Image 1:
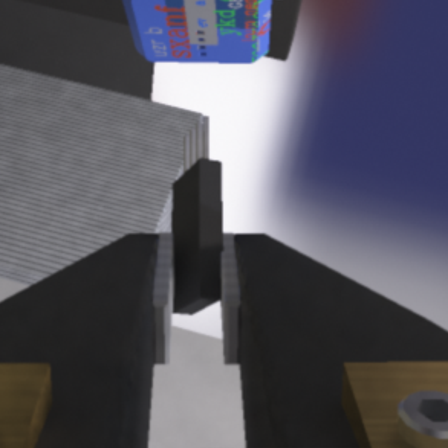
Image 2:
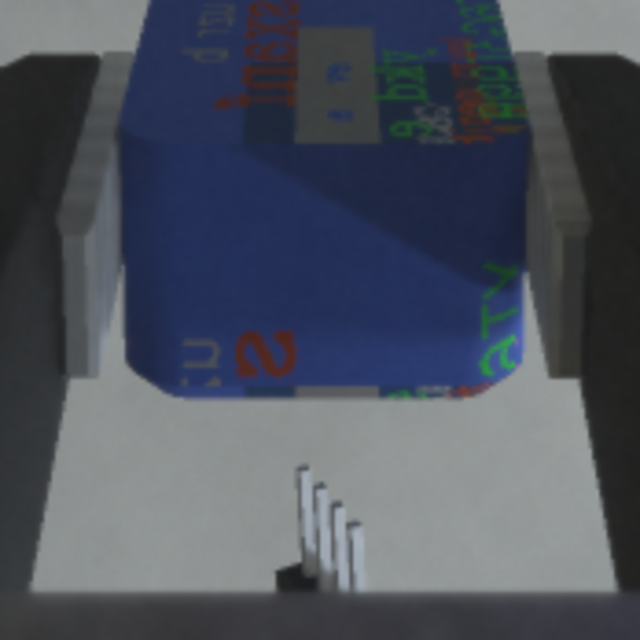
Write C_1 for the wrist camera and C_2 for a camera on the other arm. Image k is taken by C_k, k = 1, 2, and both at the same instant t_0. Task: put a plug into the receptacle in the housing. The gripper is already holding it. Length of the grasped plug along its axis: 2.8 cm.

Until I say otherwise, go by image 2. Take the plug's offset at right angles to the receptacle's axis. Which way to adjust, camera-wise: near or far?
Far.

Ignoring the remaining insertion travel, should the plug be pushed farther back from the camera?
Yes.

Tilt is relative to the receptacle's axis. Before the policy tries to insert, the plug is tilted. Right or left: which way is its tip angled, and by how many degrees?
Left, 3 degrees

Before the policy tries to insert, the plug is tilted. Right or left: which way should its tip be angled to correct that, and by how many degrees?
Right, 3 degrees

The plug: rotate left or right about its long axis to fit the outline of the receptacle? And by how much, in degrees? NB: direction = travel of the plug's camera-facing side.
25° left

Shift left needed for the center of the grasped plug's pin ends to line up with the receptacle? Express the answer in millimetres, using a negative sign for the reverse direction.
-0.1

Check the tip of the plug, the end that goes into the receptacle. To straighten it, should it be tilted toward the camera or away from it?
Toward the camera

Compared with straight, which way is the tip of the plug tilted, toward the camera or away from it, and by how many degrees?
Away from the camera, 3°

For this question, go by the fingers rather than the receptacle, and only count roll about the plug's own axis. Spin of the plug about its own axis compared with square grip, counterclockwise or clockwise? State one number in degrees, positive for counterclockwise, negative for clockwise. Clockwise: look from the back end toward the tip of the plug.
-22

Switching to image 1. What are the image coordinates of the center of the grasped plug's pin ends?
(196, 126)

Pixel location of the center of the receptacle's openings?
(201, 43)

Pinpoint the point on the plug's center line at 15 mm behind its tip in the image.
(196, 219)

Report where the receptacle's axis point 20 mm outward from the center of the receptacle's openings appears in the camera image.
(195, 160)

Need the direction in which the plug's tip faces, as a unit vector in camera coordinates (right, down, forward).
[0.00, -0.91, 0.42]

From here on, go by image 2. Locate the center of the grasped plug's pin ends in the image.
(328, 495)

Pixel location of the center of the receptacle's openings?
(329, 268)

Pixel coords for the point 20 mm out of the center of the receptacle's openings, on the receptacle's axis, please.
(329, 550)

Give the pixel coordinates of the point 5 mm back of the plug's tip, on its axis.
(332, 567)

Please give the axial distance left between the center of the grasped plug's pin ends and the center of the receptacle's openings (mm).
15.0

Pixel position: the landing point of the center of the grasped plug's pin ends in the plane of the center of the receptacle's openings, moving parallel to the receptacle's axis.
(328, 280)

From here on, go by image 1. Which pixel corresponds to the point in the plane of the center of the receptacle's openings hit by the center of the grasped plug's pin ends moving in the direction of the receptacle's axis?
(200, 39)
